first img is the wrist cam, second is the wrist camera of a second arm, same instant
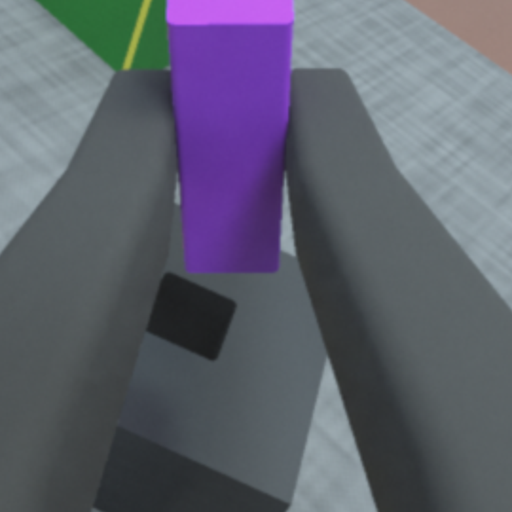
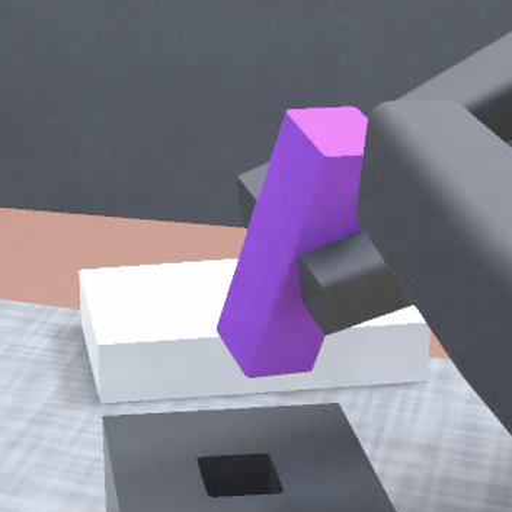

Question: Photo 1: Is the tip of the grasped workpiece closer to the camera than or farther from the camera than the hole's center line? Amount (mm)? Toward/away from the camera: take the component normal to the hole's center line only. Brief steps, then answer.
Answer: Photo 1: lower end at (231, 234), hole at (190, 314)
Photo 2: lower end at (263, 348), hole at (239, 474)
Let g be the gap along the axis, d the offset away from photo 1's camera, and s the offset to the right in photo 1
s ≈ 0.6 mm
In photo 1 it looks 13.2 mm out along the axis: 0.65 g + 0.76 d = 13.2
In photo 2 it looks 22.6 mm out along the axis: 0.85 g - 0.08 d + 0.52 s = 22.6
Solving: g = 25.8 mm, d = -4.7 mm
Answer: Closer, 4.7 mm
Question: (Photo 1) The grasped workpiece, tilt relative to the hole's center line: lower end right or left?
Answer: Right
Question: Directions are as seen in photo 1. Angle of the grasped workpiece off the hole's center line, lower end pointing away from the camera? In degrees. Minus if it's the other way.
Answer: 13
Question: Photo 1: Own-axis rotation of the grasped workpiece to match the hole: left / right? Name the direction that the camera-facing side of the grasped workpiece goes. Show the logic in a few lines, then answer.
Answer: Across its lower end, its midline runs from (185, 234) to (277, 233)
Matched to the hole, that would run from (188, 223) to (276, 245)
So it's rolled about 18° right
Answer: Left
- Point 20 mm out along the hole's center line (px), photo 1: (225, 238)
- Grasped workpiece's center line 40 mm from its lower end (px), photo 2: (327, 169)
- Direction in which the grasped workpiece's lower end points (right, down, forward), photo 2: [-0.13, 0.82, 0.55]
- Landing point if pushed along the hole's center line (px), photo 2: (263, 472)
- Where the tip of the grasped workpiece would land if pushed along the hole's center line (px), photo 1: (184, 335)
